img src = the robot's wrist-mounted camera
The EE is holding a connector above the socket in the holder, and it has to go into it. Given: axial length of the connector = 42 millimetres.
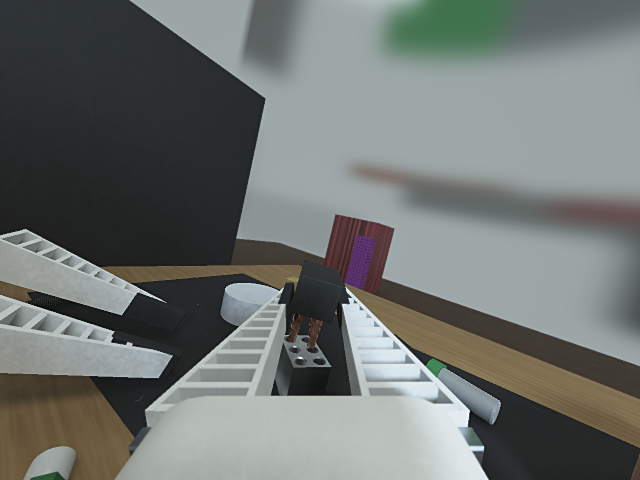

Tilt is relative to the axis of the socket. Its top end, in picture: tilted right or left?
right

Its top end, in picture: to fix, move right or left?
left

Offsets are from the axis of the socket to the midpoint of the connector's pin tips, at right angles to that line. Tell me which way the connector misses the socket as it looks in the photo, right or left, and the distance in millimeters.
Left, 3.2 millimeters

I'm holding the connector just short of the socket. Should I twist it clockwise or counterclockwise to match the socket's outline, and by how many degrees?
Counterclockwise, 21 degrees.

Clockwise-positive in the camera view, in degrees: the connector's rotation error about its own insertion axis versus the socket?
21°

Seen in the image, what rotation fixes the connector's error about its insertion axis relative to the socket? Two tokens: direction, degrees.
anticlockwise 21

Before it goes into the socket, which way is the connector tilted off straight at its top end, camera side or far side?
Camera side

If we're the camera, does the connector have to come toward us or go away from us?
toward us

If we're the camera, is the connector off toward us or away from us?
away from us

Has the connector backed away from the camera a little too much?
Yes
